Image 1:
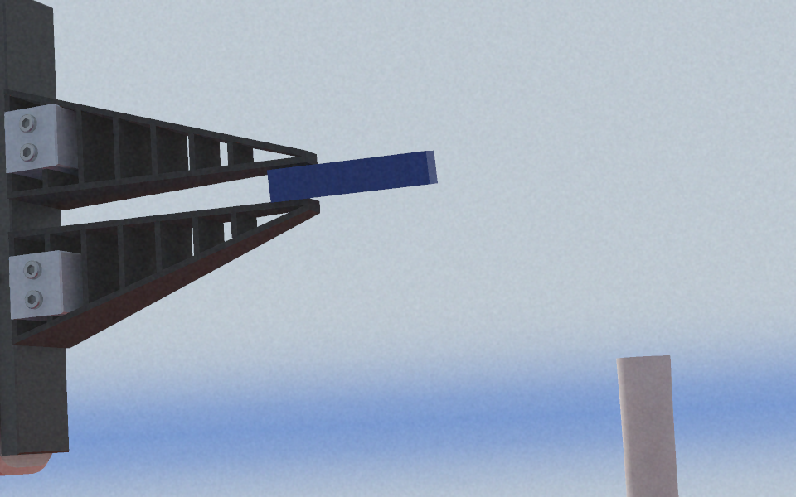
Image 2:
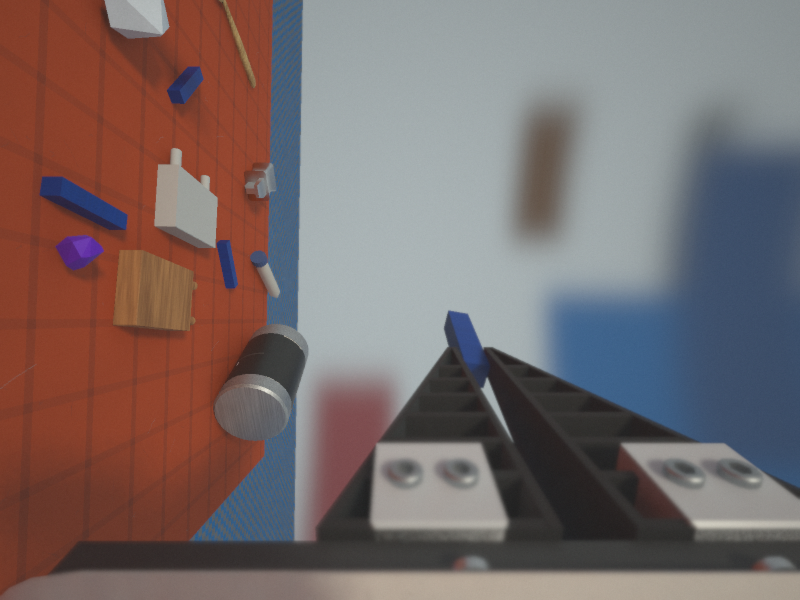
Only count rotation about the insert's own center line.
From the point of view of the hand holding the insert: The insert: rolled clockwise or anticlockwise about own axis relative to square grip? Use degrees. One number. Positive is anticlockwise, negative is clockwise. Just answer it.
-10
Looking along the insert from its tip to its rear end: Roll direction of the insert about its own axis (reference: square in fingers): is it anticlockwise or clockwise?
anticlockwise
